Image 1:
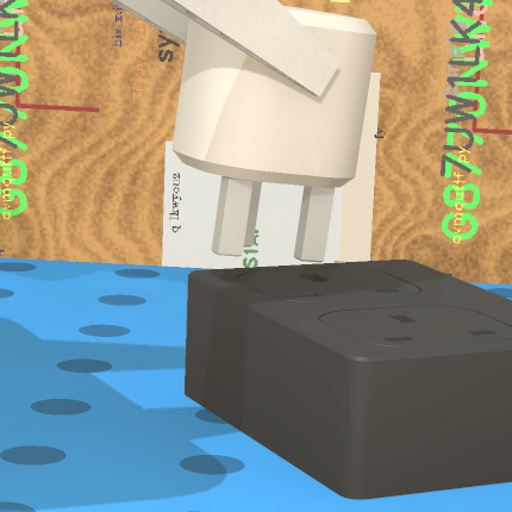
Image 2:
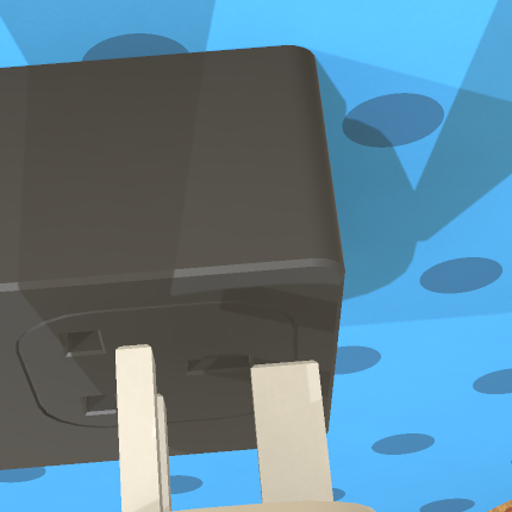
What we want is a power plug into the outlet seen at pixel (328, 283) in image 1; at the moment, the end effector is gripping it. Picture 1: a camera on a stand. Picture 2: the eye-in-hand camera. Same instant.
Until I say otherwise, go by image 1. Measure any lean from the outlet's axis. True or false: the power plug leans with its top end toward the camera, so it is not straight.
False
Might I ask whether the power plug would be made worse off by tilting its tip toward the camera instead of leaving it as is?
Yes
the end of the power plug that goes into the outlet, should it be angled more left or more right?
right
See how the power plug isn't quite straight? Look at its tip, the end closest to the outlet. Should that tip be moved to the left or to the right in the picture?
Right
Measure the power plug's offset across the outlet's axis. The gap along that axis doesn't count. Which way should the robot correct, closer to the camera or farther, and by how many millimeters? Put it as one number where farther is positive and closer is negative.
+1.0 mm
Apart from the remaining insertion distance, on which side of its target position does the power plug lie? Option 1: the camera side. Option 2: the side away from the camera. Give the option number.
1
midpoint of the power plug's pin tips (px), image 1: [251, 250]
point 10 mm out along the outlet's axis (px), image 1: [330, 243]
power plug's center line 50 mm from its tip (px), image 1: [280, 44]
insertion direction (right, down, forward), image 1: [-0.05, 0.97, 0.24]
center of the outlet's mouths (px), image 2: [162, 370]
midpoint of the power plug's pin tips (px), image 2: [221, 370]
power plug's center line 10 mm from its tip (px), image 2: [228, 455]
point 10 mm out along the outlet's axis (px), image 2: [166, 443]
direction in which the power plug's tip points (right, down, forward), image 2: [-0.07, -0.88, 0.47]
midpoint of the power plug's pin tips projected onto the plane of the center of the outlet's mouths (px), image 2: [216, 311]
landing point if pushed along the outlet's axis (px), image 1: [250, 281]
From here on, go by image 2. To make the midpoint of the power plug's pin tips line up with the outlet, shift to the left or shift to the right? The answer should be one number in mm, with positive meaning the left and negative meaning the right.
7.4
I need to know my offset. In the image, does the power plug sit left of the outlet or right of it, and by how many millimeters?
Right of it, 7.4 mm
